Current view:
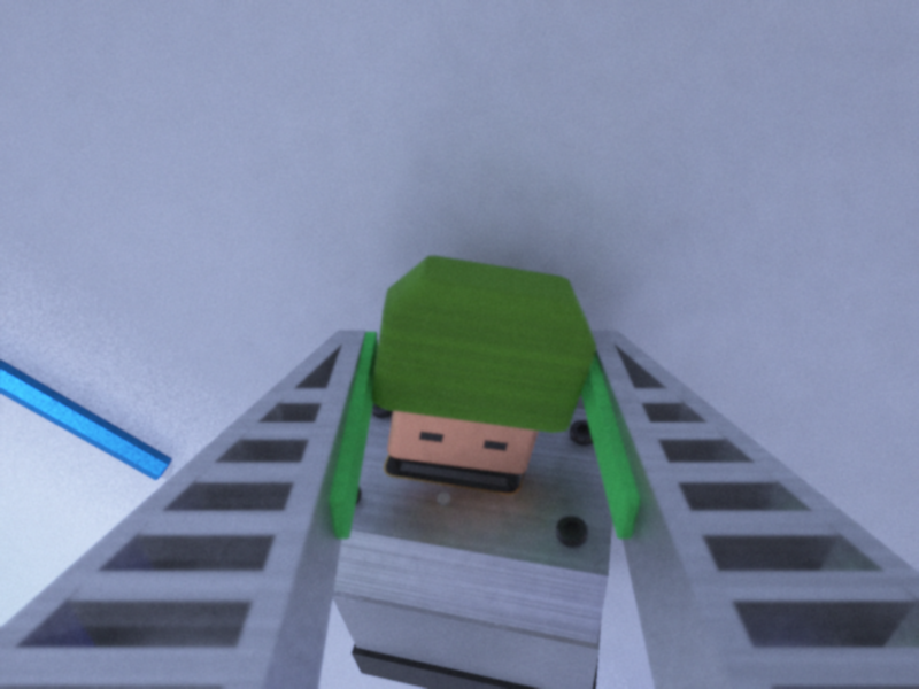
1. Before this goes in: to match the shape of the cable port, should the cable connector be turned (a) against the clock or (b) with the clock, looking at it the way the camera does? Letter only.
b

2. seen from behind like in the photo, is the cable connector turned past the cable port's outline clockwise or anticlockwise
anticlockwise

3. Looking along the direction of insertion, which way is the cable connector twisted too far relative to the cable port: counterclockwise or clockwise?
counterclockwise

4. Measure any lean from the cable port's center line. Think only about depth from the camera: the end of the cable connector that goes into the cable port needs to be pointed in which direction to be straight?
Away from the camera

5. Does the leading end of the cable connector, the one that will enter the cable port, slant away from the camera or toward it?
toward

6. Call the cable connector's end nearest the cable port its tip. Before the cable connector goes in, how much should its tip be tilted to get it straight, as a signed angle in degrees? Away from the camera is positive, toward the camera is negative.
+10°

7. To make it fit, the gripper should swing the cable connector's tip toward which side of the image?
Right

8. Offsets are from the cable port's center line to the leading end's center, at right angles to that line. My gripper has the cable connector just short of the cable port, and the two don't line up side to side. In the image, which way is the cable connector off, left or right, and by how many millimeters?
Right, 1.1 mm

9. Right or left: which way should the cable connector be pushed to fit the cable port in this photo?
It should be pushed to the left.

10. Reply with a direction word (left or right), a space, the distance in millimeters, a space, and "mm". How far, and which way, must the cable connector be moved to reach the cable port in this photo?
left 1.1 mm
